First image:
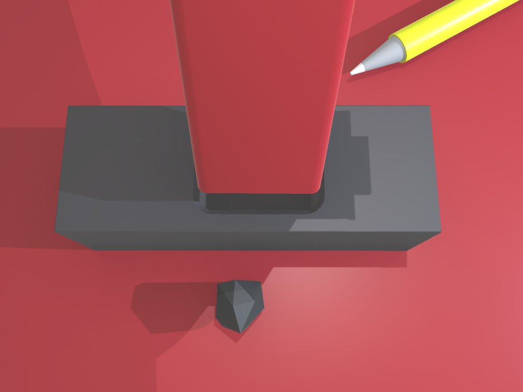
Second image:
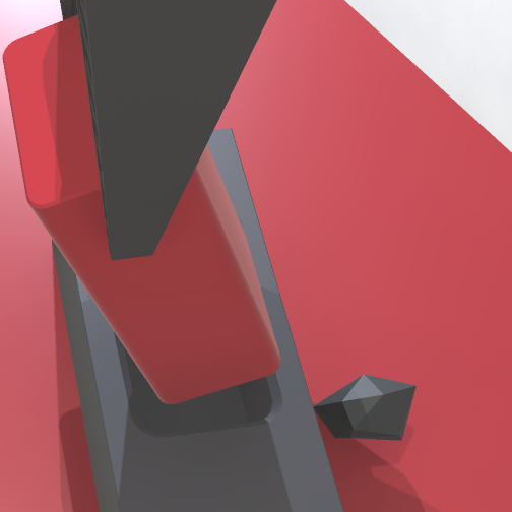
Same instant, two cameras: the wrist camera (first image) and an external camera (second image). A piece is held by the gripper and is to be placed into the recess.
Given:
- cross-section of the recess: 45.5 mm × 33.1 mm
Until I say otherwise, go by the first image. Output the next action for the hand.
Swing the piece's back end 20° nearer to the camera, pivoting on its tip. Shift the piece 2 mm further from the camera. Then guide it straight in.
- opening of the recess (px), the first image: [258, 166]
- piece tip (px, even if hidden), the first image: [259, 160]
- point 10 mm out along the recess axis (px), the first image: [258, 158]
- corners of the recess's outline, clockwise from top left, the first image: [200, 126], [317, 126], [319, 208], [197, 208]
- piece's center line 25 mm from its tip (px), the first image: [259, 110]
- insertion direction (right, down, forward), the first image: [0.01, 0.25, 0.97]
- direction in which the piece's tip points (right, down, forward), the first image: [-0.01, 0.57, 0.82]
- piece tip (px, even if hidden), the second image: [203, 315]
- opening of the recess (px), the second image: [191, 343]
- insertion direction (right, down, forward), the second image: [0.03, 0.51, 0.86]
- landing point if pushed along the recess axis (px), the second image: [198, 341]
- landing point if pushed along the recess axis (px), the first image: [259, 170]
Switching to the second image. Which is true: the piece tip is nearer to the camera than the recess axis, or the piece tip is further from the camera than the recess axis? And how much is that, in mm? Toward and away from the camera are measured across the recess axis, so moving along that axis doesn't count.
1 mm further
